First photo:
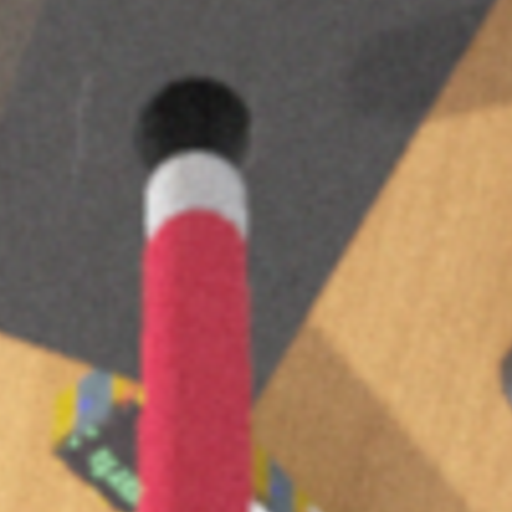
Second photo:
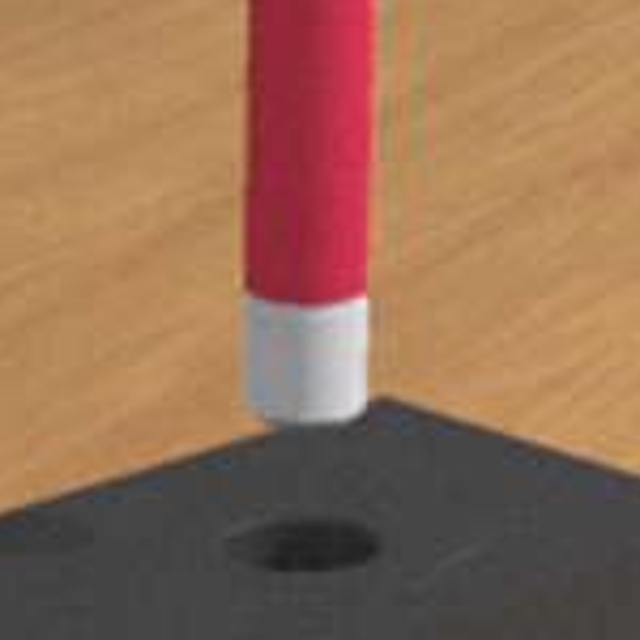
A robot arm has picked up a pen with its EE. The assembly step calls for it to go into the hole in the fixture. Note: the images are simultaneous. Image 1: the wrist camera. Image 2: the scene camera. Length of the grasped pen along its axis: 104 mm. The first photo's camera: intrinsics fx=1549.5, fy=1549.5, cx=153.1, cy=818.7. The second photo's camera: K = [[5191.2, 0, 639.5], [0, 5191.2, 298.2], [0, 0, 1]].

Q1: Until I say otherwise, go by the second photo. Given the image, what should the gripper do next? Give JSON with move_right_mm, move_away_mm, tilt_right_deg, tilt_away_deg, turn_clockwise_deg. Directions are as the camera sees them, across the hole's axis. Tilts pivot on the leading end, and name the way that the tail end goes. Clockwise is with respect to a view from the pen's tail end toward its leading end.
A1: {"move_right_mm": 0.0, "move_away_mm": 0.0, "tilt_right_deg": 0, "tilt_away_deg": 0, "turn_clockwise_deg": 0}
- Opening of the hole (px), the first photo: (196, 136)
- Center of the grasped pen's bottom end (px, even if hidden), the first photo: (196, 193)
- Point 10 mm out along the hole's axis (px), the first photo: (196, 188)
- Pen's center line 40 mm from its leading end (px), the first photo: (196, 448)
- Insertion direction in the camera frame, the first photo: [0.02, -0.80, 0.59]
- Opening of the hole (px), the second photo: (299, 542)
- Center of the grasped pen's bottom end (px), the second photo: (302, 414)
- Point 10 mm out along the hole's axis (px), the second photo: (302, 424)
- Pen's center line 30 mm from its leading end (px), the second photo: (309, 47)
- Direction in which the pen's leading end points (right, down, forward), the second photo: [-0.04, 0.96, 0.29]
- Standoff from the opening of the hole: 10.9 mm
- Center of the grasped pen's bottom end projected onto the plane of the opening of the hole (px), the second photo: (299, 542)
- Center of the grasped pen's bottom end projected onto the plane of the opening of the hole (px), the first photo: (196, 136)
